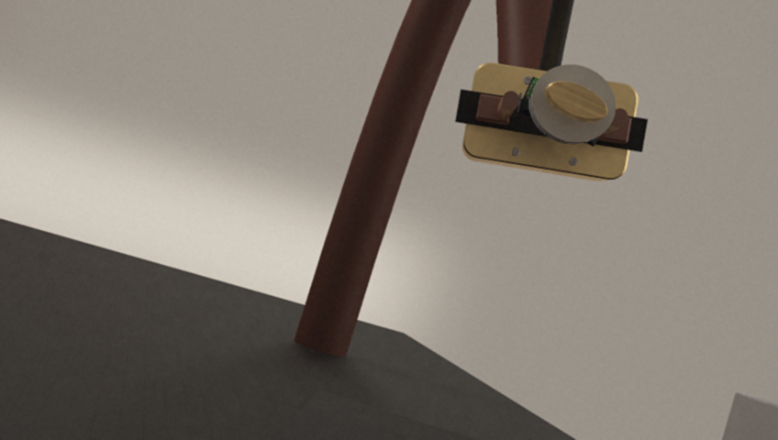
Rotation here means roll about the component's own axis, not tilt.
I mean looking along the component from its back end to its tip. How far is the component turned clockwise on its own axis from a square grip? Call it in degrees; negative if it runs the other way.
-16
